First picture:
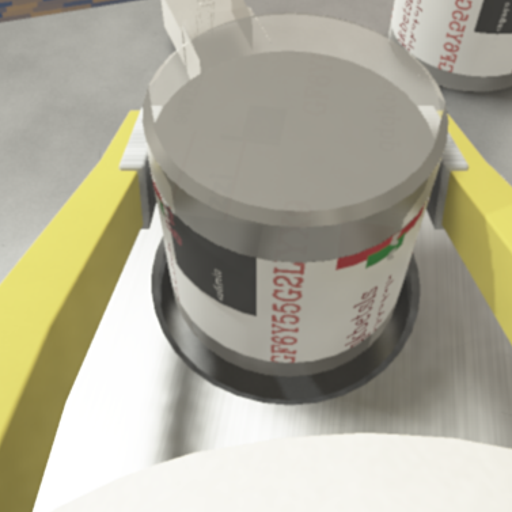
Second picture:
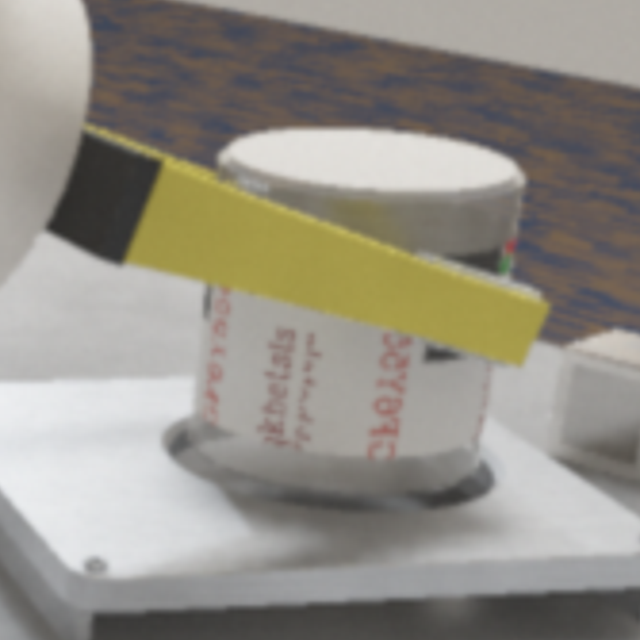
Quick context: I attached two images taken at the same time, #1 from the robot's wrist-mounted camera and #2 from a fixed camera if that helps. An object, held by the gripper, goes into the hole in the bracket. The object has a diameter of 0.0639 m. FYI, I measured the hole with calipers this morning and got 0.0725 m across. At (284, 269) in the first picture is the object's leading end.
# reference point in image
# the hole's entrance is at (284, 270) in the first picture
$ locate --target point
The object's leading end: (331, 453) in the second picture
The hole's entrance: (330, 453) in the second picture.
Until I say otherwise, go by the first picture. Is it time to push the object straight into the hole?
Yes. It's lined up and straight, so slide it straight in.

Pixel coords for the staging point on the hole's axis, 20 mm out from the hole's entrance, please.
(287, 229)

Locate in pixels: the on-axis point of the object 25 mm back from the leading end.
(287, 217)

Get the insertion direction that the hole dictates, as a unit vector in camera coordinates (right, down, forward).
[0.00, 0.69, 0.73]

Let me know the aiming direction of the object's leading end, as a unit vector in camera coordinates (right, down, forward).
[0.00, 0.69, 0.73]

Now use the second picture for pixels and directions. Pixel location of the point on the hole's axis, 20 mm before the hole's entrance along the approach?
(342, 369)

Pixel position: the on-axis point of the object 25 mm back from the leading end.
(345, 346)

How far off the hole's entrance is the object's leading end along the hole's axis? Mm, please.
0 mm

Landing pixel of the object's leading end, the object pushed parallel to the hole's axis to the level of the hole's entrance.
(330, 453)

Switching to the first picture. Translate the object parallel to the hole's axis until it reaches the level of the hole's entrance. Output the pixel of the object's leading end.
(284, 270)
